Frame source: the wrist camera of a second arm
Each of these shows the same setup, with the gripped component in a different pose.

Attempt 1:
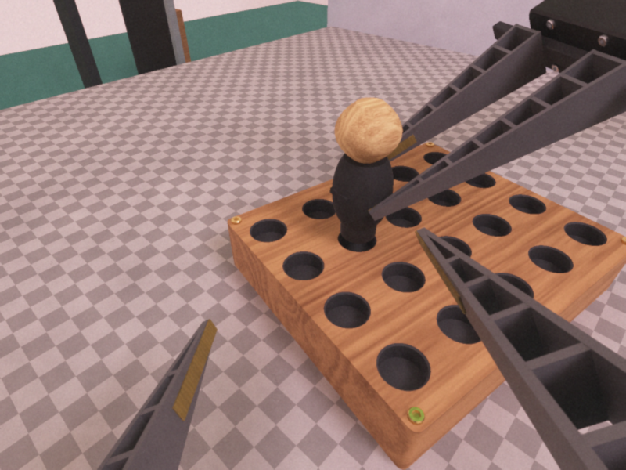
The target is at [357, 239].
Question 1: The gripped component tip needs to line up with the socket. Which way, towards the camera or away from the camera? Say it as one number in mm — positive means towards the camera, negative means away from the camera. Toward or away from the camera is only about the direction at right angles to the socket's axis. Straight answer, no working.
-0.1
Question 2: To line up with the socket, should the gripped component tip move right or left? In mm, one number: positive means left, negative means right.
0.0
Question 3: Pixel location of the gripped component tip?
[357, 232]
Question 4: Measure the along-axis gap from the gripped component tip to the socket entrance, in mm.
5.4 mm

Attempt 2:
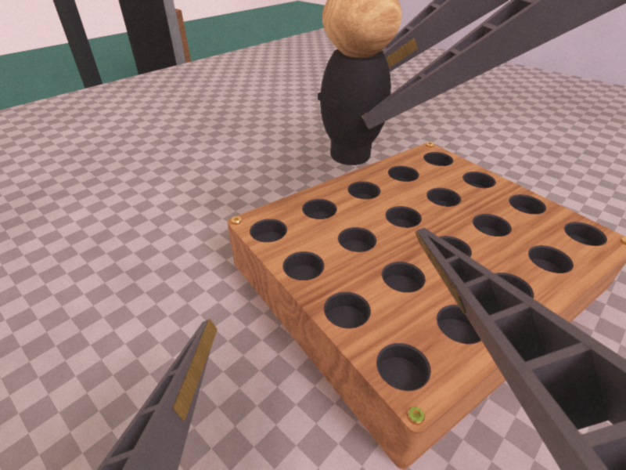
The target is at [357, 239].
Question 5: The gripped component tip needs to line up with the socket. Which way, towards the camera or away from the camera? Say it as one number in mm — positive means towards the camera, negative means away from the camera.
2.6
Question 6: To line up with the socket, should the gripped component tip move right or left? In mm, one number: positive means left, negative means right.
-8.0
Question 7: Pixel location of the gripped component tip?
[350, 155]
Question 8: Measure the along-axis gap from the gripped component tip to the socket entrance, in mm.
55.1 mm

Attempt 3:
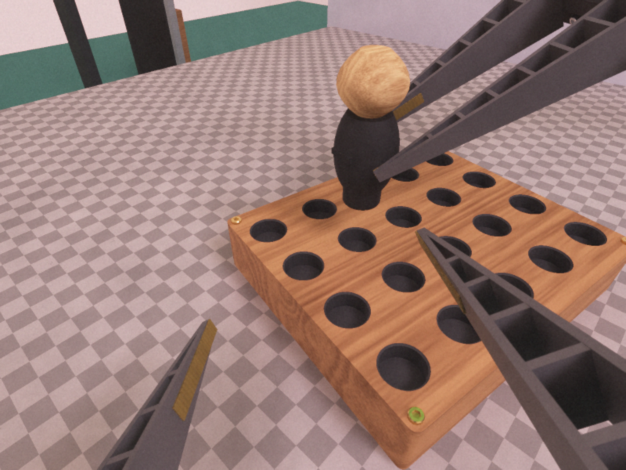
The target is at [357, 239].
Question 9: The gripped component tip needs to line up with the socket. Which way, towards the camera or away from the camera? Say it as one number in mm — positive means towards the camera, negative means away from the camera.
0.0
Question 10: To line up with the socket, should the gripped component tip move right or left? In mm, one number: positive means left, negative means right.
0.0
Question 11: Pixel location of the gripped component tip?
[361, 199]
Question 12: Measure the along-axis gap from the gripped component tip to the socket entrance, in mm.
29.2 mm

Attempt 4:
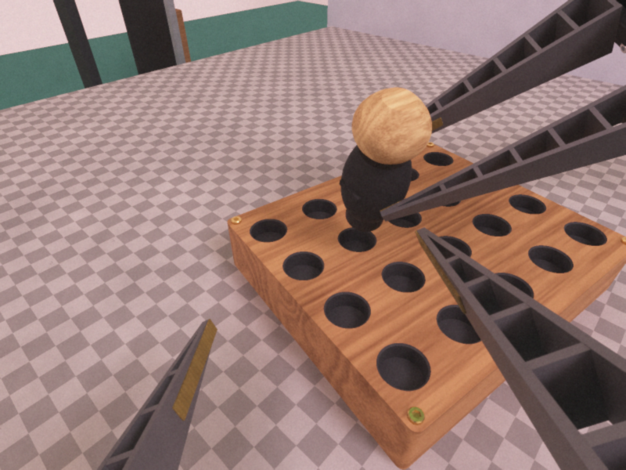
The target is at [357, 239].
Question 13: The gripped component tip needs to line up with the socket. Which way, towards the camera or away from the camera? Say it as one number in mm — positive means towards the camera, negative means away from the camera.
-7.0
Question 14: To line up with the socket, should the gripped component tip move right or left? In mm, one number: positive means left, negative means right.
2.6
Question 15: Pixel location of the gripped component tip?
[364, 216]
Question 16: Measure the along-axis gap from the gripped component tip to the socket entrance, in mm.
22.7 mm

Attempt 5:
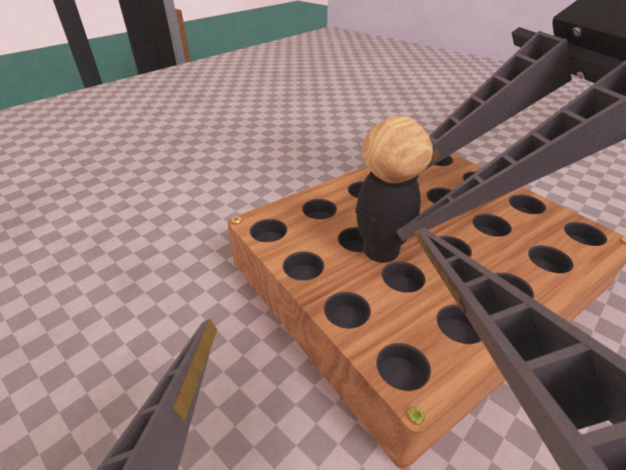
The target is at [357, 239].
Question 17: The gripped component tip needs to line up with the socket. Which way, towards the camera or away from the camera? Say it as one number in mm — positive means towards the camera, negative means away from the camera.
-8.9
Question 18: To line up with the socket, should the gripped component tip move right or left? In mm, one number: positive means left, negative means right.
15.1
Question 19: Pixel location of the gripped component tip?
[381, 250]
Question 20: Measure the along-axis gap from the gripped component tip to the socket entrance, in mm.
0.7 mm

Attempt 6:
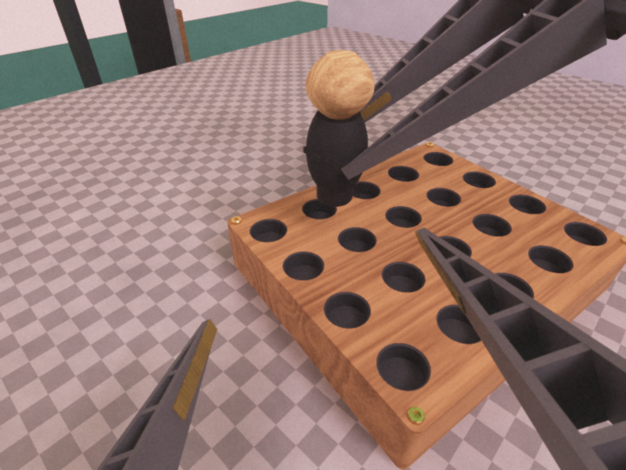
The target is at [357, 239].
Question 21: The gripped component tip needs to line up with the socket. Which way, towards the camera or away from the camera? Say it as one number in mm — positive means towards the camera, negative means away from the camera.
8.3
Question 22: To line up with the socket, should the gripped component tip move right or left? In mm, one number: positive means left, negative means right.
-15.5
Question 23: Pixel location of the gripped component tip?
[334, 196]
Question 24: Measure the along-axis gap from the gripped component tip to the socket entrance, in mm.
24.5 mm
